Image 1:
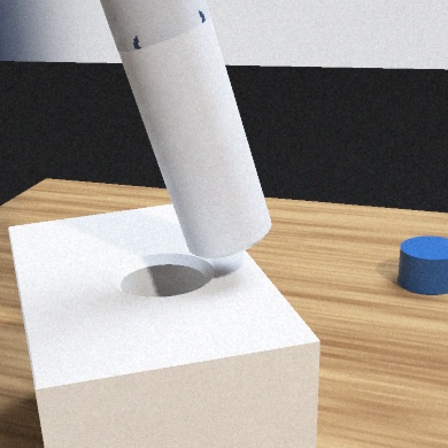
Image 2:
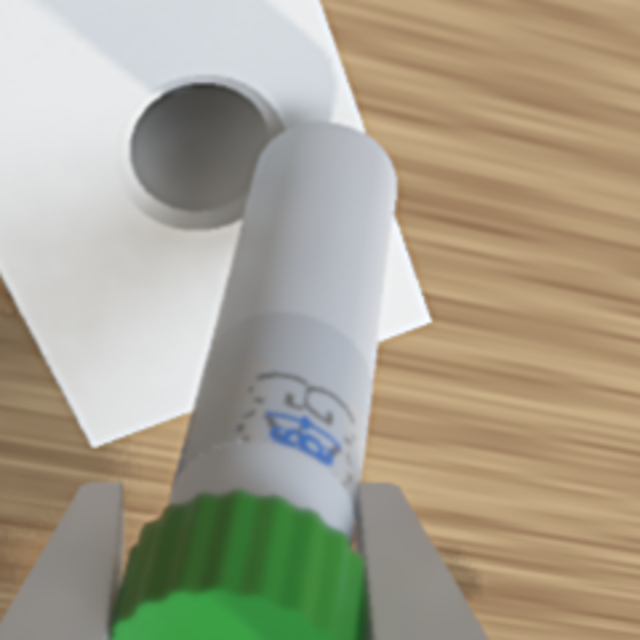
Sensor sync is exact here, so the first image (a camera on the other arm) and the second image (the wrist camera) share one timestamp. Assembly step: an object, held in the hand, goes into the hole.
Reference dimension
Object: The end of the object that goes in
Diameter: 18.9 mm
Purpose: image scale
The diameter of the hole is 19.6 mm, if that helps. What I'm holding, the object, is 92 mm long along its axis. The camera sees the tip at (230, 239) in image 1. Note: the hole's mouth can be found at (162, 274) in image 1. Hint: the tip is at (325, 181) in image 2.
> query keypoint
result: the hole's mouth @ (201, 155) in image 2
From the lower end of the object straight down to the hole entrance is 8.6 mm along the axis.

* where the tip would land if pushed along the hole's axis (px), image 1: (231, 274)
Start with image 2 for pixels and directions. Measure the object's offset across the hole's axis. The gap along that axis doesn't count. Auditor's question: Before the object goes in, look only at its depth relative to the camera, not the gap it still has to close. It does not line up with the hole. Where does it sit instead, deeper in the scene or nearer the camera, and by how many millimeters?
Deeper in the scene, 4.8 mm
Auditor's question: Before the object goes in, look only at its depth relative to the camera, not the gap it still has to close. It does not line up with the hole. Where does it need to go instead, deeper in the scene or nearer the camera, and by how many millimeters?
Nearer the camera, 4.8 mm
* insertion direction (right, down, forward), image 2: [-0.13, -0.57, 0.81]
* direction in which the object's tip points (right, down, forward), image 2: [0.14, -0.60, 0.79]
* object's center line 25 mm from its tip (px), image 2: (306, 283)
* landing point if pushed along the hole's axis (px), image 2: (315, 152)
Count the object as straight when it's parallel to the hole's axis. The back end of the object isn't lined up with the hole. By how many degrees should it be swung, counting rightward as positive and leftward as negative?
+15°
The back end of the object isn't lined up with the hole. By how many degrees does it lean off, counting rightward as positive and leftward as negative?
-15°
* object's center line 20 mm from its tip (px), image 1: (203, 154)
